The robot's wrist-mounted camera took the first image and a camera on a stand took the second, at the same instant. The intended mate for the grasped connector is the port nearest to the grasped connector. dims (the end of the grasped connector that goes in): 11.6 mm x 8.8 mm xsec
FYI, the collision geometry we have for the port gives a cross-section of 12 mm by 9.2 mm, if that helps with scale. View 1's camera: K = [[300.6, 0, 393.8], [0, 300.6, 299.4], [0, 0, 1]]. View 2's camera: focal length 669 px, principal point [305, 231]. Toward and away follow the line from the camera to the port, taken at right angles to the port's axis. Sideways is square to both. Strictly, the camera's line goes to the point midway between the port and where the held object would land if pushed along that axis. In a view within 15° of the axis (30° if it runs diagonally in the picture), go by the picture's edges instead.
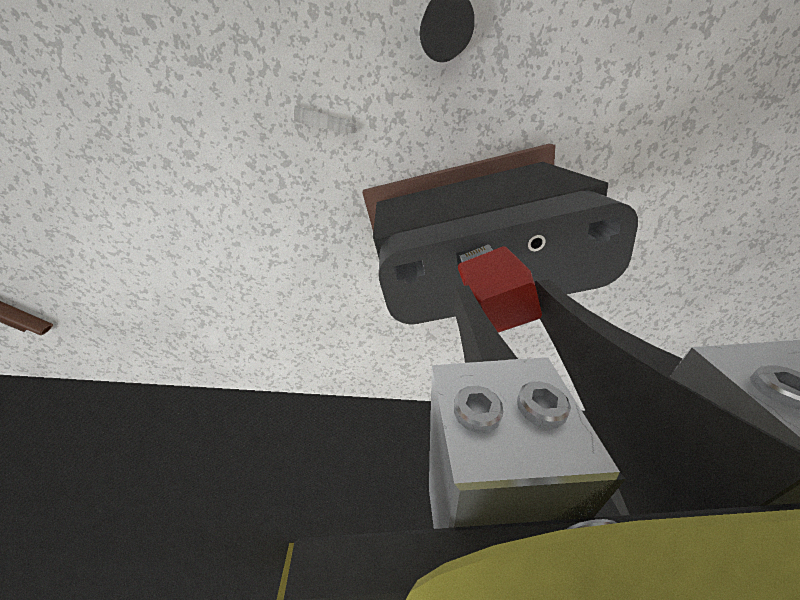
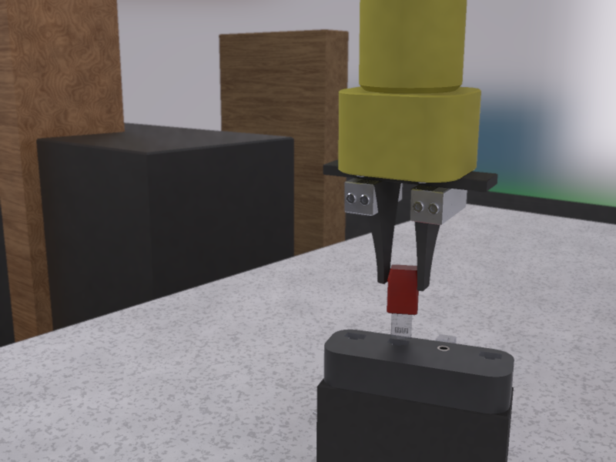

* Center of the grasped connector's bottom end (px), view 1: [476, 257]
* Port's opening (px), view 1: [471, 257]
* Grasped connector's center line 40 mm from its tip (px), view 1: [510, 308]
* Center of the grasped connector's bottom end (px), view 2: [401, 336]
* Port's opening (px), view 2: [398, 341]
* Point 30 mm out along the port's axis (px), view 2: [400, 292]
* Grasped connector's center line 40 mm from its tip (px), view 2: [404, 268]
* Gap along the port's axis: 3 mm
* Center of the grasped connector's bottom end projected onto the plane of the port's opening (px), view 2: [400, 341]
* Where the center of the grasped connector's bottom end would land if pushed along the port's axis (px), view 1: [474, 253]

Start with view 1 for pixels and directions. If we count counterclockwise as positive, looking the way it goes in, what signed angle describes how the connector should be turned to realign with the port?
-10.5°

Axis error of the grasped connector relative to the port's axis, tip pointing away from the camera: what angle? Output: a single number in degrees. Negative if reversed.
3.6

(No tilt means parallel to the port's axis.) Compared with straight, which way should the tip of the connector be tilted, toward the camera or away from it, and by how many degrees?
Toward the camera, 3.6°
